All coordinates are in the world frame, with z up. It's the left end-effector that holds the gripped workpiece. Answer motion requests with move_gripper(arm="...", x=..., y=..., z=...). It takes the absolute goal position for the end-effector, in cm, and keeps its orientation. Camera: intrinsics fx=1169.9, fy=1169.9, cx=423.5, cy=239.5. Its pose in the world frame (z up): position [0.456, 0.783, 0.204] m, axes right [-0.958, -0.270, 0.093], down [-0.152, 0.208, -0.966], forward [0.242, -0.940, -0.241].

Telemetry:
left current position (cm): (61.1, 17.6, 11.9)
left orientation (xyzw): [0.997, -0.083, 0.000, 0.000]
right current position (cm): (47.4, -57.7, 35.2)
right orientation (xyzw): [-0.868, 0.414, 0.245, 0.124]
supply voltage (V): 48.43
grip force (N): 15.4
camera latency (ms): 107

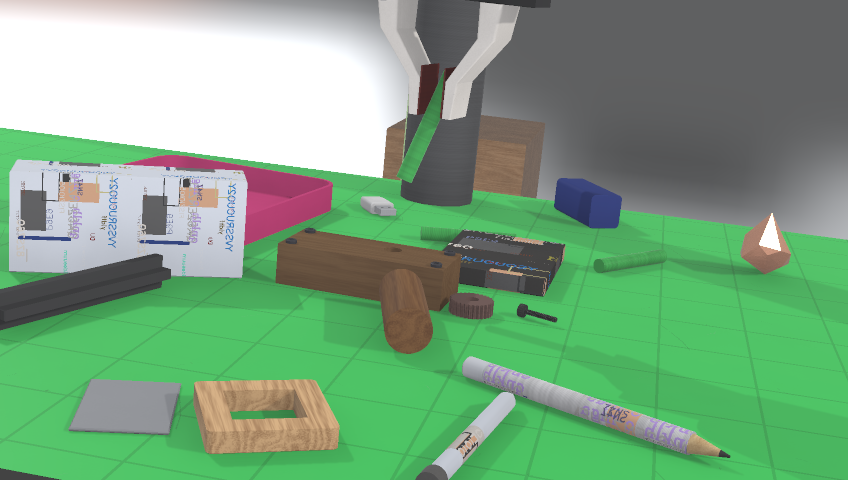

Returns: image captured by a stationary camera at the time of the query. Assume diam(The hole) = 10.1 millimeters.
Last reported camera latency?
107 ms
